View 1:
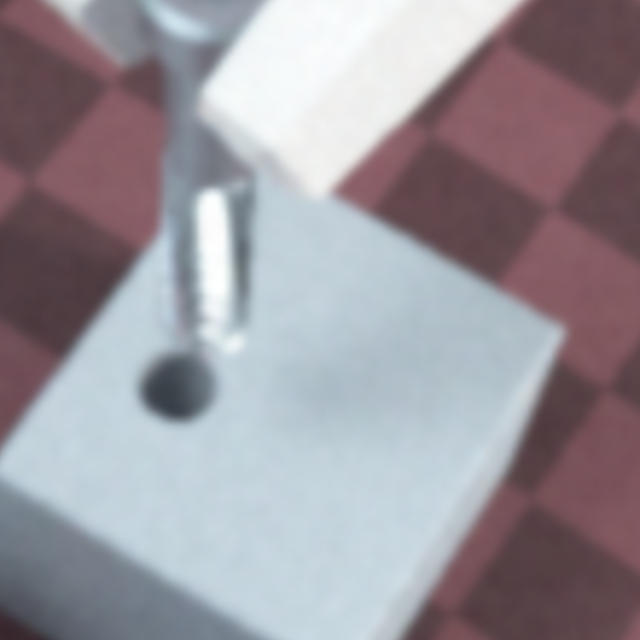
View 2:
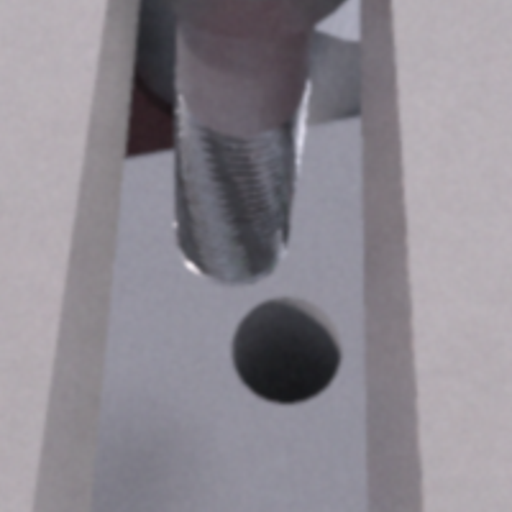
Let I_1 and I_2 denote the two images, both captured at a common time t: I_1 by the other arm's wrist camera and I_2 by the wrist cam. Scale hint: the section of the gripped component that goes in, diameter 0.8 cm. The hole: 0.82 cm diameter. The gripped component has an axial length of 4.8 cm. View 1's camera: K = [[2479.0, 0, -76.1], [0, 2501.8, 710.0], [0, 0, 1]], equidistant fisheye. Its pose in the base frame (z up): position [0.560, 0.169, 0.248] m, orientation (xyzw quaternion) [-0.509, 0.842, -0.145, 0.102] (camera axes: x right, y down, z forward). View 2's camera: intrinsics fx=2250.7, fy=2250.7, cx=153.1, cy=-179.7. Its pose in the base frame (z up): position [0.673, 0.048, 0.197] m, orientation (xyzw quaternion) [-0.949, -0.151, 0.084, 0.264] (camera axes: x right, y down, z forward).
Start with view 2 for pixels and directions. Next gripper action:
Swing the gripped component's top 4° left, pivoting on its tip. Move the gripped component 3.0 mm right and 2.2 mm to the near side. Then guide it straight in.
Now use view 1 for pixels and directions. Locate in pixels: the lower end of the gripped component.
(203, 322)
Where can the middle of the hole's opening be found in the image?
(177, 385)
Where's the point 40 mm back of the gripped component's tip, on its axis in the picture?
(216, 42)
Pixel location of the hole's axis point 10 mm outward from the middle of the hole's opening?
(184, 335)
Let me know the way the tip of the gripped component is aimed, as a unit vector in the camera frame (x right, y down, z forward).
[0.07, 0.40, 0.91]
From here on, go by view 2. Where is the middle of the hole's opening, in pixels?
(286, 350)
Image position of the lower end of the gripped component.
(231, 233)
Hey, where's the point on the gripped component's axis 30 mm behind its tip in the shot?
(244, 42)
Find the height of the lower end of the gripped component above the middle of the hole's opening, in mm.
18.9 mm
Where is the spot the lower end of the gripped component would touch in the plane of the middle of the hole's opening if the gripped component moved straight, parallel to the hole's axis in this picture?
(244, 326)
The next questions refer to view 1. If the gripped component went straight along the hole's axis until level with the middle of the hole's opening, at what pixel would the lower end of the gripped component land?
(188, 417)
